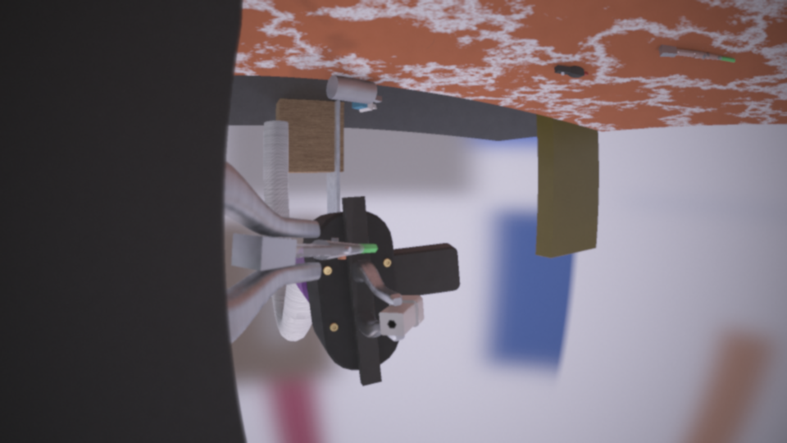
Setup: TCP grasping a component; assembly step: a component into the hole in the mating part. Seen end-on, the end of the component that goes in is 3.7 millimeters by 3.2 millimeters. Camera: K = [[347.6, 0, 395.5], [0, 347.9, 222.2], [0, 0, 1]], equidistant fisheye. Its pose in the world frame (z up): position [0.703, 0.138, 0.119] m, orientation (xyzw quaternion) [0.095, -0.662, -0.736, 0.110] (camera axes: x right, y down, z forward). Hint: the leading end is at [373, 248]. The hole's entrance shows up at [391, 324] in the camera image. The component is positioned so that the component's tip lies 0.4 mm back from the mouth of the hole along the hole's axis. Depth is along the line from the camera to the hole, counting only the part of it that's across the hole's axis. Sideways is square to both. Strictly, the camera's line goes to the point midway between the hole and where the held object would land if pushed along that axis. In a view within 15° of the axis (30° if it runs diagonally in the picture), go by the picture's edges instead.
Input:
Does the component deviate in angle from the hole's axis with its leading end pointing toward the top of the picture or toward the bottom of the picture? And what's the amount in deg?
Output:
down, 4 degrees
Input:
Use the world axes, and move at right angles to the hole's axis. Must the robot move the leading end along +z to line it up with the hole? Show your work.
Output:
Move toward the bottom of the picture ≈ 31.6 mm, along [-0.41, -0.36, 0.83]
Move to the far side ≈ 11.1 mm, along [0.67, 0.49, 0.55]
z: 31.6 × 0.83 + 11.1 × 0.55 = 32.3 mm
Answer: yes
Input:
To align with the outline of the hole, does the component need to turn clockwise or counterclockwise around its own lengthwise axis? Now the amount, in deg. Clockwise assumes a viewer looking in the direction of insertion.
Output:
Can't tell exactly from this view: somewhere between 16 degrees clockwise and 15 degrees counterclockwise. I'd look again from closer, or from another side.
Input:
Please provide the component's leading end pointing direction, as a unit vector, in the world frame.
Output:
[-0.57, 0.81, 0.16]
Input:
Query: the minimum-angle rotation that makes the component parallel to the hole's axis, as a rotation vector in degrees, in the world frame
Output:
[-5, -4, 3]
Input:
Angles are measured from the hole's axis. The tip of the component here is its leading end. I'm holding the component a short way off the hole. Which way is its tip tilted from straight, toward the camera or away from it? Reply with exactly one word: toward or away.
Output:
away
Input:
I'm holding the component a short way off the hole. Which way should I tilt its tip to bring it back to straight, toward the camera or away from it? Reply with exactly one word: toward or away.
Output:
toward
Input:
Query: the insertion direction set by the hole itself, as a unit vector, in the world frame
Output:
[-0.61, 0.79, 0.04]
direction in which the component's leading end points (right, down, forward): [0.31, 0.06, 0.95]
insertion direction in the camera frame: [0.36, -0.06, 0.93]
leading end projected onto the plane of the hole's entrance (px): [374, 247]
